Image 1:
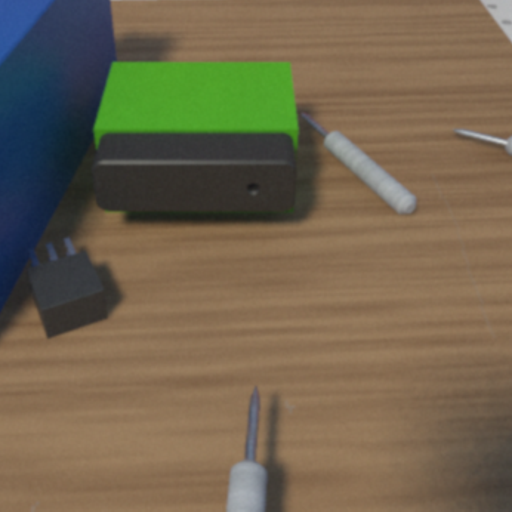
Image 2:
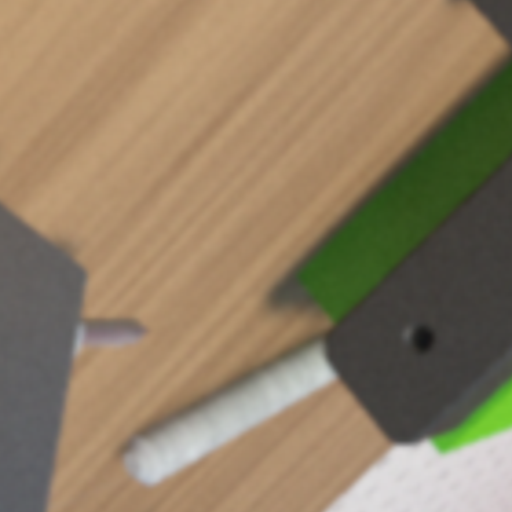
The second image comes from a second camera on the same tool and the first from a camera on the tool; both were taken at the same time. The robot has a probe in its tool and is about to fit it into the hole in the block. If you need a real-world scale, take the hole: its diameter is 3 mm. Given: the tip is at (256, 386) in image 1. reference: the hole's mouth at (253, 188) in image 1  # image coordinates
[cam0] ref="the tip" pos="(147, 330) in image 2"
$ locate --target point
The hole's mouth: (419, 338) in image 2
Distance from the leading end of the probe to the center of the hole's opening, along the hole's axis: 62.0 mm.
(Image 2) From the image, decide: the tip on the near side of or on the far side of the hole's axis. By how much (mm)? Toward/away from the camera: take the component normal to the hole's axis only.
far side, 3 mm
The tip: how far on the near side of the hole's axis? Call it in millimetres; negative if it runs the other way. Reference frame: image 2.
-3
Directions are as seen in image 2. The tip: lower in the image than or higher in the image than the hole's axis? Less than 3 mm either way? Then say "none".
higher
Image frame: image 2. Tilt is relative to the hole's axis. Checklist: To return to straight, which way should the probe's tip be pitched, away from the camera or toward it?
The tip should be pitched 4° toward the camera.
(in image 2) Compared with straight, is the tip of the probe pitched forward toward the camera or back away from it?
The tip is pitched back away from the camera.
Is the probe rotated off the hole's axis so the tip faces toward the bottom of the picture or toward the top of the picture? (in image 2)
down
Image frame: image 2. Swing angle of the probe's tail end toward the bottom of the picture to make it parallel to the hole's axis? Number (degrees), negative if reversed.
3
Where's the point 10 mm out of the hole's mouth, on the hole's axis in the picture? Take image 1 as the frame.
(253, 211)
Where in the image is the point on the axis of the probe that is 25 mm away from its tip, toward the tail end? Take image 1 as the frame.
(247, 492)
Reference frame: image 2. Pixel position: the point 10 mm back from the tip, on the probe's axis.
(100, 331)
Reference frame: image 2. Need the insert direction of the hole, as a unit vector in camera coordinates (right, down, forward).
[0.44, 0.09, 0.89]
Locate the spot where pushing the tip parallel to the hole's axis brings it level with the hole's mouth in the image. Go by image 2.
(386, 295)
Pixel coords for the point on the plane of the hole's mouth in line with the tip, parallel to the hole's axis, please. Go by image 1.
(252, 207)
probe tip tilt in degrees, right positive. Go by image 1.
5
